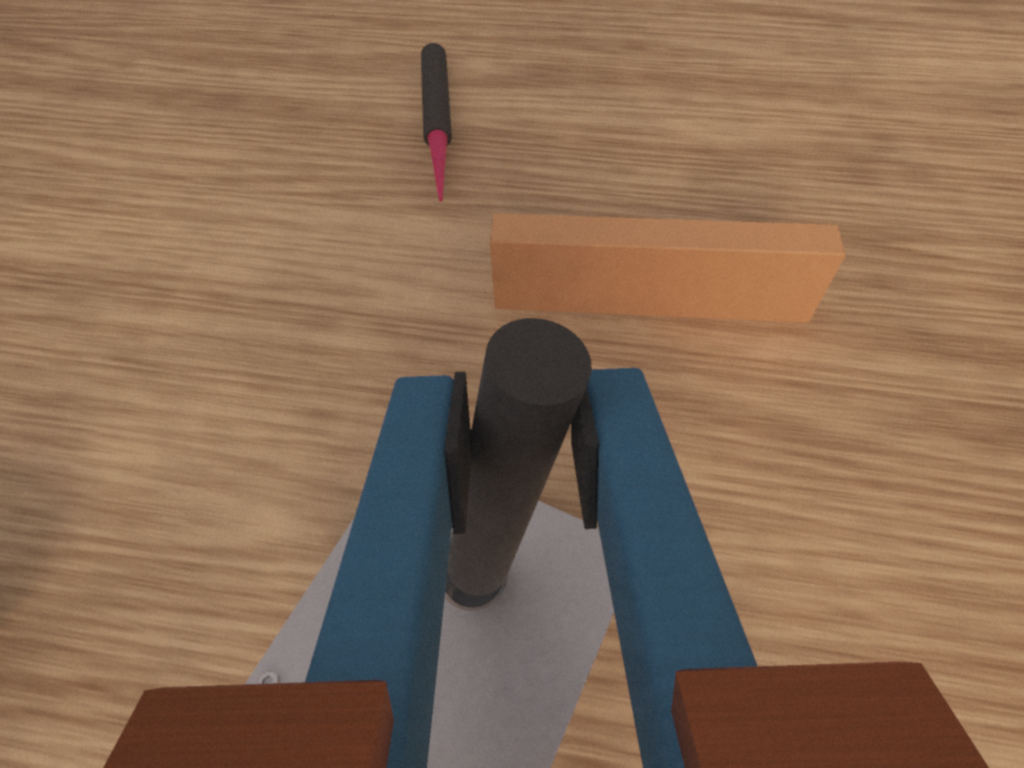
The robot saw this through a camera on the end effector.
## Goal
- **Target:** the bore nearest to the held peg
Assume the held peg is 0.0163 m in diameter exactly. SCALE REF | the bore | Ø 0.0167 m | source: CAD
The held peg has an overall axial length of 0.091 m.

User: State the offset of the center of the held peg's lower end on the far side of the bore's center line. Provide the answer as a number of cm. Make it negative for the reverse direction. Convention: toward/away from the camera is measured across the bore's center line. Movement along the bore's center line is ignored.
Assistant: 0.02
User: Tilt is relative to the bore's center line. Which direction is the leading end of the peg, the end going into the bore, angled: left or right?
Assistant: left
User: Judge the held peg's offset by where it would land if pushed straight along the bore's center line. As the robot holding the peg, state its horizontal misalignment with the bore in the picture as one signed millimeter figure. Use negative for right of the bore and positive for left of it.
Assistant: -2.0 mm
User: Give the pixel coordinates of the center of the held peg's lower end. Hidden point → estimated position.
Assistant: x=477, y=564
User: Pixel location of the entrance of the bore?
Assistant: x=472, y=574
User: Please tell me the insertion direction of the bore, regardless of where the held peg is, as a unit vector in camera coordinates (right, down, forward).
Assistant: [0.03, 0.54, 0.84]
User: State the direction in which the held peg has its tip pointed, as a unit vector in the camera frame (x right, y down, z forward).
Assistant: [-0.14, 0.56, 0.82]
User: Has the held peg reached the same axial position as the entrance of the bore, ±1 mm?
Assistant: No
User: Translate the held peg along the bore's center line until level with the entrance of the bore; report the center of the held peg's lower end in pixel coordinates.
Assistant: x=479, y=572
